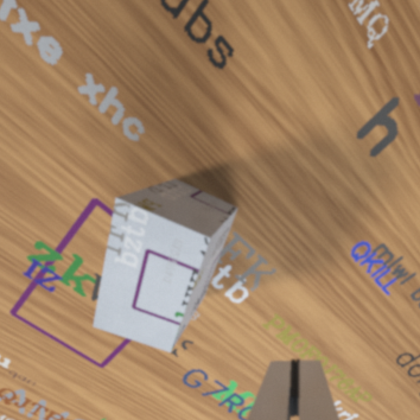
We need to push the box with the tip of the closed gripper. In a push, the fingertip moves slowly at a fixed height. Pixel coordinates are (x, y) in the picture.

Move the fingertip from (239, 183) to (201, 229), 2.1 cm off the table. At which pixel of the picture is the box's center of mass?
(172, 261)

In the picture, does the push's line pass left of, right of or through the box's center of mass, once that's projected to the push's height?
Through it

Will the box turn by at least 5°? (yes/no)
no
